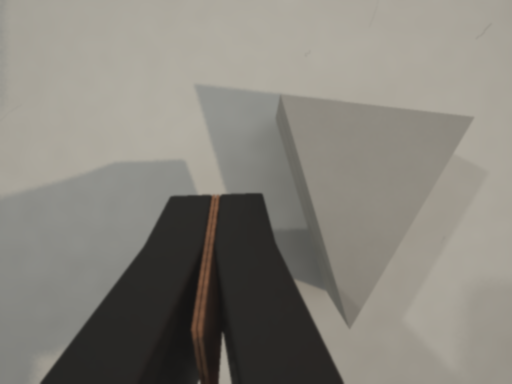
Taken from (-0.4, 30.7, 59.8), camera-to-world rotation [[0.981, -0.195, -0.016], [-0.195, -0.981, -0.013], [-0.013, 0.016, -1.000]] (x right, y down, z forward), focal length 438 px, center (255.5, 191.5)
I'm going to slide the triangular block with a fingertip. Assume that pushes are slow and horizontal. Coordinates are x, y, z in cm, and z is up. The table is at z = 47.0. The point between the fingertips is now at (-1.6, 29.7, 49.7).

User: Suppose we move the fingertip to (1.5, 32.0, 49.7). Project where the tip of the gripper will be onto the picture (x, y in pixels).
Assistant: (331, 112)

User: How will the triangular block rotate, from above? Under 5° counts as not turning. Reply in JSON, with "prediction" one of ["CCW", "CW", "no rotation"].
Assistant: {"prediction": "CW"}

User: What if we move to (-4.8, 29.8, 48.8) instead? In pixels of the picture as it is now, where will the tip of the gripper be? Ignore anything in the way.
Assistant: (96, 254)

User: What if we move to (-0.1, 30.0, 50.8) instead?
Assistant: (285, 217)

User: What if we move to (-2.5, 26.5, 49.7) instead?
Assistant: (209, 379)

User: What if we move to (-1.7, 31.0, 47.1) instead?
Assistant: (216, 182)

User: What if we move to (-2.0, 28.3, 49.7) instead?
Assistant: (215, 299)

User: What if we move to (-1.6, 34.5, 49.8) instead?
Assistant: (177, 29)

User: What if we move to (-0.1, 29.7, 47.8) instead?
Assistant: (278, 219)
